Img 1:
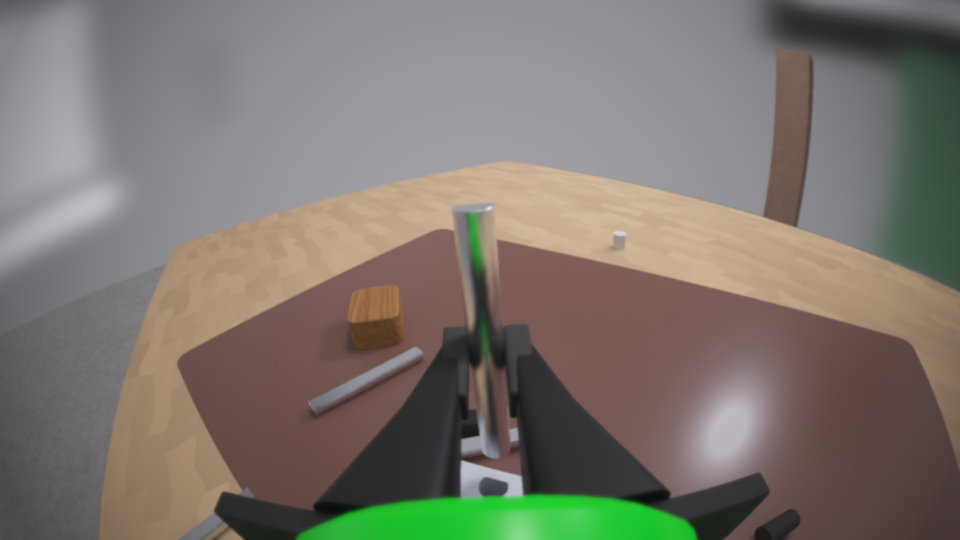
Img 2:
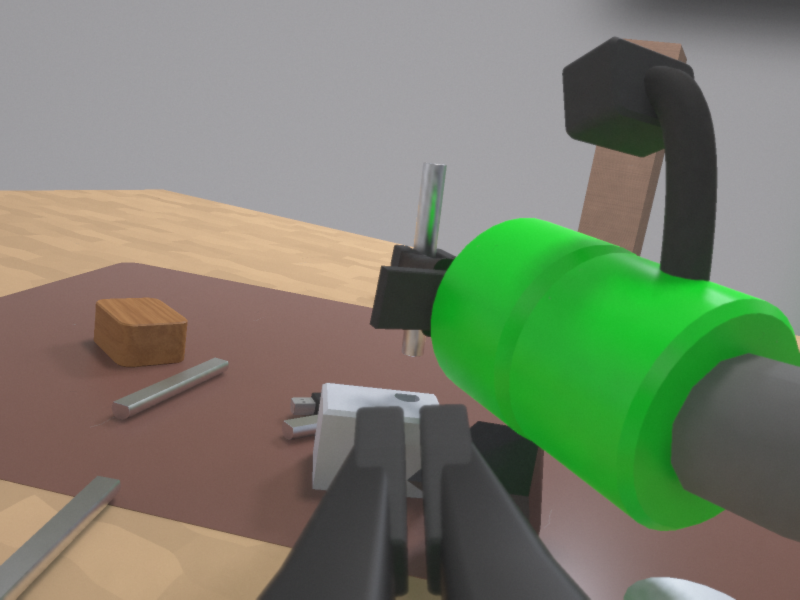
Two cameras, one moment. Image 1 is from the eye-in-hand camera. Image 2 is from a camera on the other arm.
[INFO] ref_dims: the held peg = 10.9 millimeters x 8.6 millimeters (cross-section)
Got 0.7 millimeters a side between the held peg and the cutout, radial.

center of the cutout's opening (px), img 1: (493, 486)
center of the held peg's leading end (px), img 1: (496, 447)
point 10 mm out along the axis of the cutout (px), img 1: (492, 473)
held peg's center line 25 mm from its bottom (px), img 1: (491, 400)
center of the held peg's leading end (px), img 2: (412, 353)
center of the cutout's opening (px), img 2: (407, 397)
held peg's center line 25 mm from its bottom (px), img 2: (418, 302)
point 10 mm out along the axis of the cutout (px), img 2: (410, 377)
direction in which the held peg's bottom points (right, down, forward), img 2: [-0.11, 0.97, 0.20]
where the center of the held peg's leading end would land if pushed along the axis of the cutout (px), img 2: (405, 392)
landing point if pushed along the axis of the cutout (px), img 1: (497, 476)
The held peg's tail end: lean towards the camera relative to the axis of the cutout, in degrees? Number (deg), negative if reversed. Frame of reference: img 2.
-1
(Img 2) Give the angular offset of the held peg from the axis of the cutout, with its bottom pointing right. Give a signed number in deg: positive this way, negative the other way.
3
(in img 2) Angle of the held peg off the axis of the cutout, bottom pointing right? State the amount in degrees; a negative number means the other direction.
3
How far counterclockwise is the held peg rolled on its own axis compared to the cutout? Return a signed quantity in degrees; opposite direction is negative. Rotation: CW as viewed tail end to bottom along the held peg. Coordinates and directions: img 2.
22
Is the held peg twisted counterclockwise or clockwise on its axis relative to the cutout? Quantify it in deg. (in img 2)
22° counterclockwise
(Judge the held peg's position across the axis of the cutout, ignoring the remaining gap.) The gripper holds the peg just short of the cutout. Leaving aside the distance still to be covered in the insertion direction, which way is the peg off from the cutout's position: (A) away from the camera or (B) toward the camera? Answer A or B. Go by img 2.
A
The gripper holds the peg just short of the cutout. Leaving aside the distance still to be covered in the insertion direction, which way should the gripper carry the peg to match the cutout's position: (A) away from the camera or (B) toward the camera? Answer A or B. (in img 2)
B
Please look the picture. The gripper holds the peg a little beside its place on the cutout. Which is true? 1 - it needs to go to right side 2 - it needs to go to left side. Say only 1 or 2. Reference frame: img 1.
2
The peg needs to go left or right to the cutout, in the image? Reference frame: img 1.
Left
